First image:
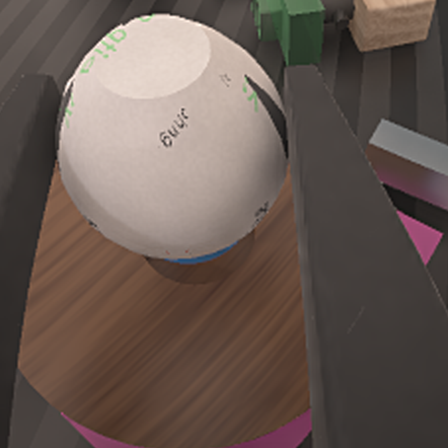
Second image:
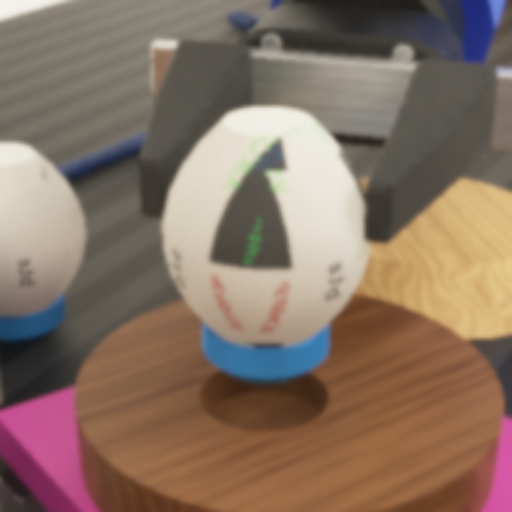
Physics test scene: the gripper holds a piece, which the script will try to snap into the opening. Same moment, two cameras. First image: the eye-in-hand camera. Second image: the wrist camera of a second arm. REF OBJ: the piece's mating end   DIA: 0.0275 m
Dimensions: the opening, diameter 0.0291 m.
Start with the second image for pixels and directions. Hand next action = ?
It's lined up and straight, so guide it straight in.
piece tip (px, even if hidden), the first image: (192, 218)
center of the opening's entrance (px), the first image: (196, 231)
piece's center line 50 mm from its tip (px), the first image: (157, 78)
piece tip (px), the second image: (265, 365)
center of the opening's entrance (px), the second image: (264, 395)
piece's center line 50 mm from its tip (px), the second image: (268, 149)
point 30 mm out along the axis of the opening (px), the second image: (266, 275)
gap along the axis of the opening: 7.9 mm
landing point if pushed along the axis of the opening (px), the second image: (264, 395)
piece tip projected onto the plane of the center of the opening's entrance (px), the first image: (196, 231)
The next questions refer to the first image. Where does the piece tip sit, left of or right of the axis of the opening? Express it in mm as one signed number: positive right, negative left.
-0.1
